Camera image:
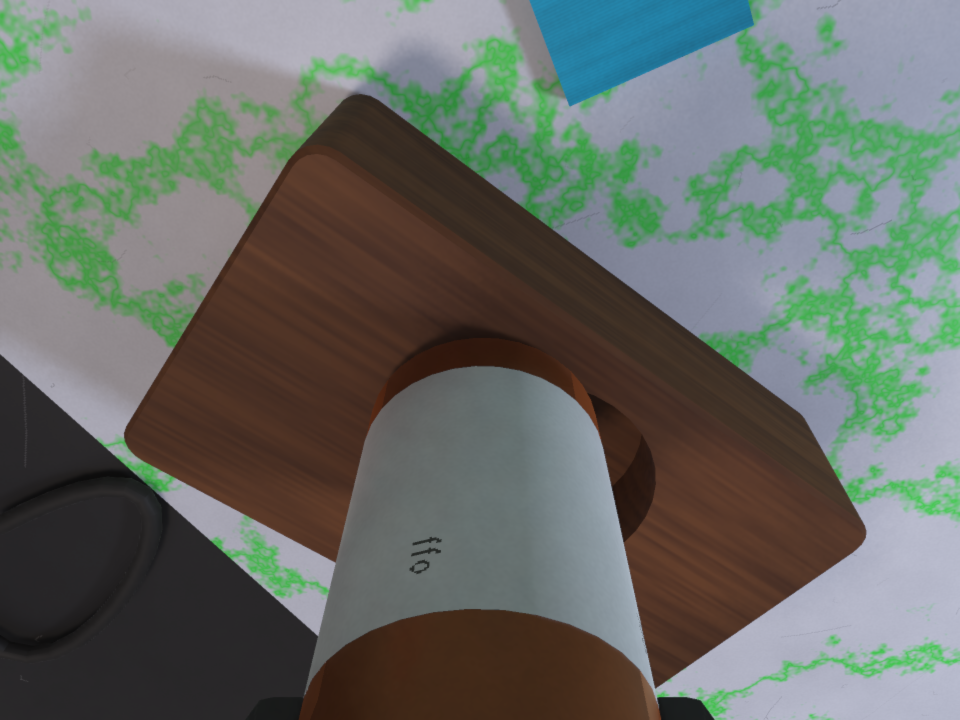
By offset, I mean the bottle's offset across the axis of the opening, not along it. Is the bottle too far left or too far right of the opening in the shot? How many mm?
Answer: Left, 10.3 mm
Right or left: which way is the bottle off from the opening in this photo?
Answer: It's off to the left.
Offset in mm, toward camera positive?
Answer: 15.6 mm
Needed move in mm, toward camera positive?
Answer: -15.6 mm
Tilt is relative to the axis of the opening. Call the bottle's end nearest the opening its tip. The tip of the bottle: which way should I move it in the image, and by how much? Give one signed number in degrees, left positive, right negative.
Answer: -2°
